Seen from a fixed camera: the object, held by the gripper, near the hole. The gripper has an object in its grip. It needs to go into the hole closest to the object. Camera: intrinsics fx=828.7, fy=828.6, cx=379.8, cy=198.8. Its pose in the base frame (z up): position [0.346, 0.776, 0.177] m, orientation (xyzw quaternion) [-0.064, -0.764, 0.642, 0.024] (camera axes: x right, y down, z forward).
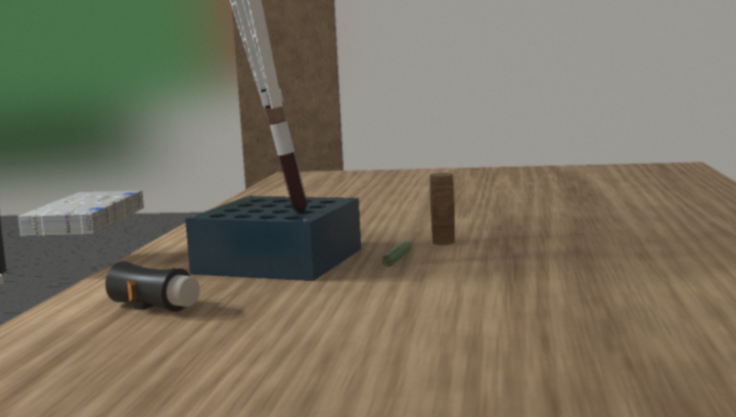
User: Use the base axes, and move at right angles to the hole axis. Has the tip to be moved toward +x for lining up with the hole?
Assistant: no
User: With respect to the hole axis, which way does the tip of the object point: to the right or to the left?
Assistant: right
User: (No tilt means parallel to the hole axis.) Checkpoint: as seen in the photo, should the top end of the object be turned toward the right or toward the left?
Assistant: right
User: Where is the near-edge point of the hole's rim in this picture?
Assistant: x=306, y=213
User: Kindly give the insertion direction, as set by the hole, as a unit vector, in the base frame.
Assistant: [0.00, 0.00, -1.00]
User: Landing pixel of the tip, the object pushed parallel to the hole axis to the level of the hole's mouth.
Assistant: x=301, y=213
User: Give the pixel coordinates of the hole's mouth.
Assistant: x=305, y=212
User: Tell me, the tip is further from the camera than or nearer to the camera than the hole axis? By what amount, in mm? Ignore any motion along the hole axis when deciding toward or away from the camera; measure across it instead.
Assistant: Hard to tell from this view: probably between 15.0 mm nearer and 4.0 mm further. I'd look again from closer, or from another side.
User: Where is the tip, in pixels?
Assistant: x=301, y=212
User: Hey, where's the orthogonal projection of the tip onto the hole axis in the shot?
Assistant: x=305, y=211
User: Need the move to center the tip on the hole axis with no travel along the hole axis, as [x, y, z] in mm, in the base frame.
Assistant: [-3.5, -3.2, 0.0]
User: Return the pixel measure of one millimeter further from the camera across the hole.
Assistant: 0.2
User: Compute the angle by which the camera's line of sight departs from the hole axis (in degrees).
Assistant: 79
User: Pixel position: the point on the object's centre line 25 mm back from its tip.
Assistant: x=294, y=183
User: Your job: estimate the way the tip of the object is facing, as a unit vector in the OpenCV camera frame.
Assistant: [0.23, 0.95, 0.19]
